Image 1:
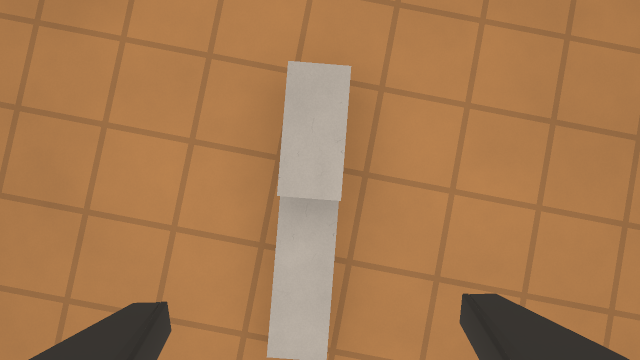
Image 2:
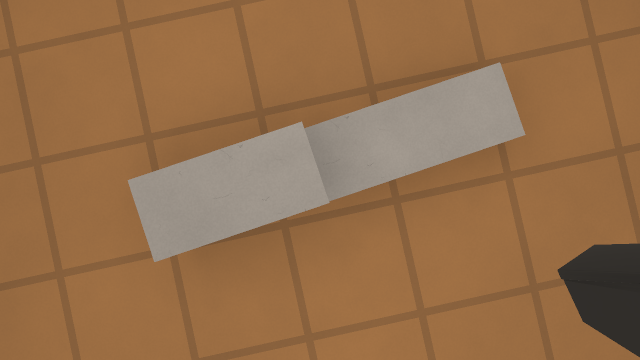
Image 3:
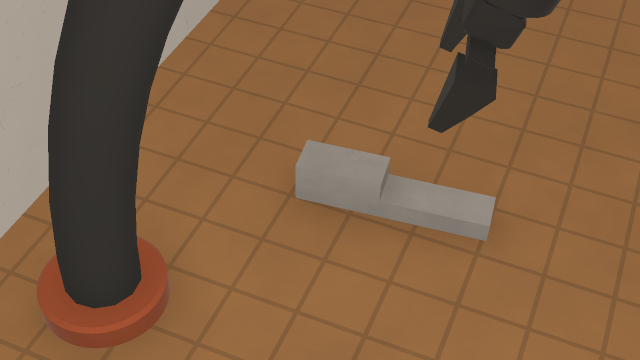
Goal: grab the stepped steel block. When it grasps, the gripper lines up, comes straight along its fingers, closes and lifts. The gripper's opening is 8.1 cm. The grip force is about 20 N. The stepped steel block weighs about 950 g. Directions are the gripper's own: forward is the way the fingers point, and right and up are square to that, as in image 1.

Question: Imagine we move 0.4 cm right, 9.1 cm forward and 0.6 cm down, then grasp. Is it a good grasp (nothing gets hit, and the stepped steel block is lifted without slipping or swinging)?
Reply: No.
